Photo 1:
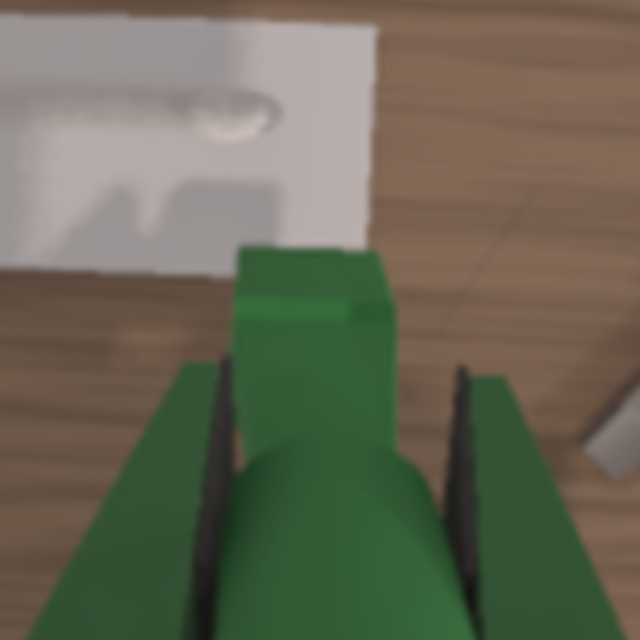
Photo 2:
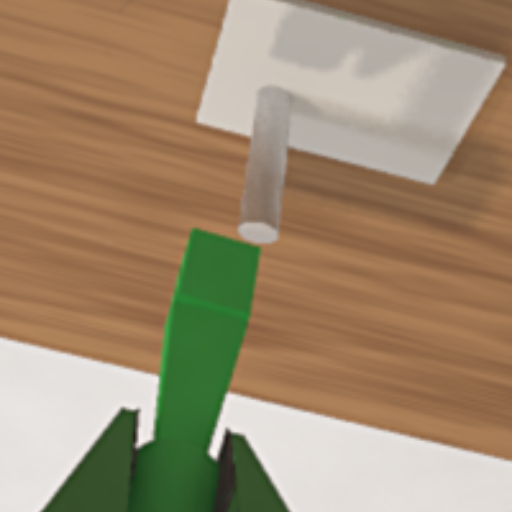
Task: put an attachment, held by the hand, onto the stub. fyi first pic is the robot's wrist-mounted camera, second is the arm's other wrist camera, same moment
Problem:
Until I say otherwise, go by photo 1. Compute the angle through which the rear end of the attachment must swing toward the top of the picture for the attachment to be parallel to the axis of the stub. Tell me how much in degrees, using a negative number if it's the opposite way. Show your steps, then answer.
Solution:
Leading end at [306, 299]
50 mm back along its center line: [325, 472]
If it were straight, that would be at [292, 383]
The difference has a component of 90.6 px toward the bottom of the picture
At about 13.13 px/mm, that's 90.6 / 13.13 = 6.9 mm
Its rear end leans asin(6.9 / 50) = 8° that way, so its leading end points toward the top of the picture
Answer: 8
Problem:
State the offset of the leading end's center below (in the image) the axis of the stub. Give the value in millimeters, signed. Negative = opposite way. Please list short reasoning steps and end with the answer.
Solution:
Leading end at [306, 299], stub at [228, 113]
Gap along the axis ≈ 30.6 mm
Pushed straight on, it lands at [311, 270]
Its miss has a component of 157.1 px toward the bottom of the picture
Scale that way ≈ 7.95 px/mm
Offset = 157.1 / 7.95 = 19.8 mm
Answer: 19.8
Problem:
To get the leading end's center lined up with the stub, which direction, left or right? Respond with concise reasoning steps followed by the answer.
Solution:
Leading end at [306, 299], stub at [228, 113]
Gap along the axis ≈ 30.6 mm
Pushed straight on, it lands at [311, 270]
Its miss has a component of 82.8 px right
Scale that way ≈ 7.96 px/mm
Offset = 82.8 / 7.96 = 10.4 mm
Answer: left
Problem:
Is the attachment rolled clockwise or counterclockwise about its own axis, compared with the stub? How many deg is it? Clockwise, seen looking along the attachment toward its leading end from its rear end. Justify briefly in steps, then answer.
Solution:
Across its leading end, its midline runs from [235, 297] to [377, 302]
Matched to the stub, that would run from [235, 297] to [377, 302]
So it's rolled about 0°
Answer: 0°
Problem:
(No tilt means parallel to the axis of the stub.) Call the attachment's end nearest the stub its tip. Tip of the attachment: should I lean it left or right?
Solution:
Right.
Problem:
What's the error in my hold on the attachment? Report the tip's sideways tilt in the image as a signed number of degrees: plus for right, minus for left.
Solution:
-3°
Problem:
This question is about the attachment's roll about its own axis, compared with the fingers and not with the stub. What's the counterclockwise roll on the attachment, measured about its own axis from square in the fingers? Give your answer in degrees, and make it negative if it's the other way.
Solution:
0
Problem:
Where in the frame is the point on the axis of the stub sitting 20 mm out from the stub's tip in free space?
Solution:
[215, 113]
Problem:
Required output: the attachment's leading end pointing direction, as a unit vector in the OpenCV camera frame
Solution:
[-0.08, -0.29, 0.95]
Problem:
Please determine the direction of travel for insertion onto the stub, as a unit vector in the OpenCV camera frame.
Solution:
[-0.03, -0.15, 0.99]
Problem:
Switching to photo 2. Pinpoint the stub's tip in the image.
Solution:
[258, 233]
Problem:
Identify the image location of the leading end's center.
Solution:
[219, 258]
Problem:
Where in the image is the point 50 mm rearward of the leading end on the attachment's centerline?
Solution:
[184, 429]
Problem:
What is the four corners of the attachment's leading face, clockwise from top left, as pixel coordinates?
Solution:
[192, 225], [262, 246], [246, 288], [179, 269]
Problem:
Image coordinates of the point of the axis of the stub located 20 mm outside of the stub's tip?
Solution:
[250, 293]
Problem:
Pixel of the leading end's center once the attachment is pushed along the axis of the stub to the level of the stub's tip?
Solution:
[234, 161]
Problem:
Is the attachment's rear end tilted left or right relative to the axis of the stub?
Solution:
left
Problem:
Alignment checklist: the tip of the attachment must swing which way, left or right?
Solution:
left
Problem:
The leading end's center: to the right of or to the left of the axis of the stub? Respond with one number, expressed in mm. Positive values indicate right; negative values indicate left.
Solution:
-7.9
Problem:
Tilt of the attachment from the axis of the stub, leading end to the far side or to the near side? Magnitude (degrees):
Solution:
far side, 8°
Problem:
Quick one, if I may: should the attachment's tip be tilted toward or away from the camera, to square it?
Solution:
Toward
